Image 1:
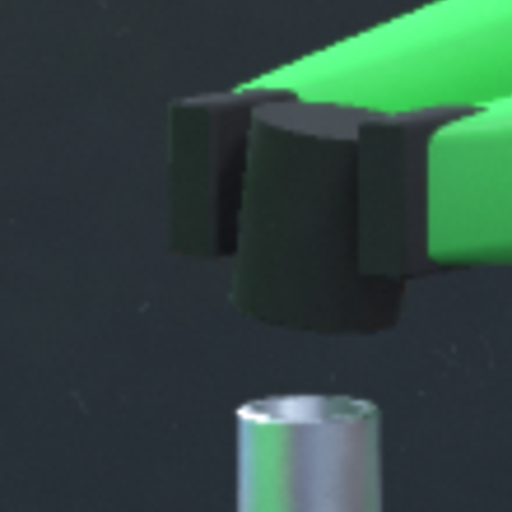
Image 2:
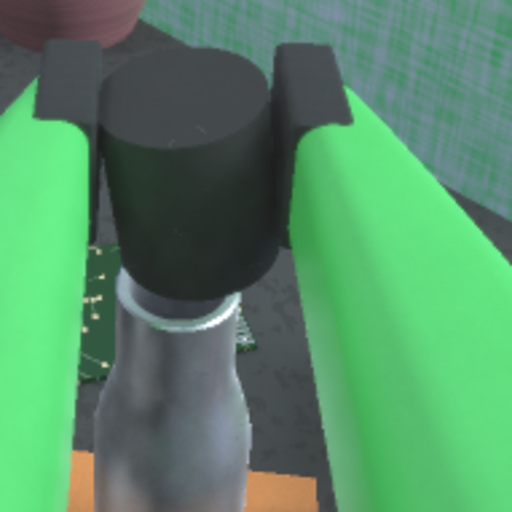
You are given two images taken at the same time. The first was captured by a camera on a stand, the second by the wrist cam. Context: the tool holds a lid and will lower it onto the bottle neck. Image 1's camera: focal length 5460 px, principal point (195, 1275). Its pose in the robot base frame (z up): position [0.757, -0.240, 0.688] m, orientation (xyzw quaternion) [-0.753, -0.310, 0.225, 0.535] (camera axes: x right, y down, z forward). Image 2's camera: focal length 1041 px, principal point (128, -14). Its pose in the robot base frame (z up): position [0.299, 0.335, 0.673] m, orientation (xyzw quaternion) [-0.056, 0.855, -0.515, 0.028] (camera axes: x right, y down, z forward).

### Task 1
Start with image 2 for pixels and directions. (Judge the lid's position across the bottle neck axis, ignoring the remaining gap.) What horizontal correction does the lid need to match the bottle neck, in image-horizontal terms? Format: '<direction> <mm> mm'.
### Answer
left 2.6 mm
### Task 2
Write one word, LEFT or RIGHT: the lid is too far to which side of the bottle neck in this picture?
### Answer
RIGHT
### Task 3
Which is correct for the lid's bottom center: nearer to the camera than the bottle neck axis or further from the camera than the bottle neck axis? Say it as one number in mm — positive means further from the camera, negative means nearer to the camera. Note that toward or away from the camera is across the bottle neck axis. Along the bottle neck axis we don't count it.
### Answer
-4.0
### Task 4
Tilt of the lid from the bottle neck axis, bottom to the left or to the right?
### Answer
right
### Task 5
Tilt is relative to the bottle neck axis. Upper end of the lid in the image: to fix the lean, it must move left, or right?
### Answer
right
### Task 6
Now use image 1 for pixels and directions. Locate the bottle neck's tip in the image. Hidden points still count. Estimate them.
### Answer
(309, 408)
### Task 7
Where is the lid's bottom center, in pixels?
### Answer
(315, 311)
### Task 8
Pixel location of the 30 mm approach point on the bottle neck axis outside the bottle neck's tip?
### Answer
(309, 154)
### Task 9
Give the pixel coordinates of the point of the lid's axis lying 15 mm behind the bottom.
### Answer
(330, 187)
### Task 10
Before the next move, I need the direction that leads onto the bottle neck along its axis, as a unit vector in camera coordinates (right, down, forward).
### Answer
[0.01, 0.94, 0.33]
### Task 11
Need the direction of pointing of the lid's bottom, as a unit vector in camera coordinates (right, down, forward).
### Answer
[-0.11, 0.91, 0.40]
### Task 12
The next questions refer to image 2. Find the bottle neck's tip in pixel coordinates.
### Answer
(178, 282)
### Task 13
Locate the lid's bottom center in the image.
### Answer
(199, 242)
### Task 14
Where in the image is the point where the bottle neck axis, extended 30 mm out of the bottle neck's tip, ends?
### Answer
(185, 97)
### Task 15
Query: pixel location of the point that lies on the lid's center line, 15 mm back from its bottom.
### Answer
(187, 148)
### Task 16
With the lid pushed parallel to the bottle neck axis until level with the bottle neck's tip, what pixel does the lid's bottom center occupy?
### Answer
(196, 305)
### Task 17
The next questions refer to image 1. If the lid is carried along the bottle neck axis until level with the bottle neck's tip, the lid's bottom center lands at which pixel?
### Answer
(315, 401)
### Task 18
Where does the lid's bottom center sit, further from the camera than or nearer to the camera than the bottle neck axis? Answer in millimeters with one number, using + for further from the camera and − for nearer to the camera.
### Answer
4.7
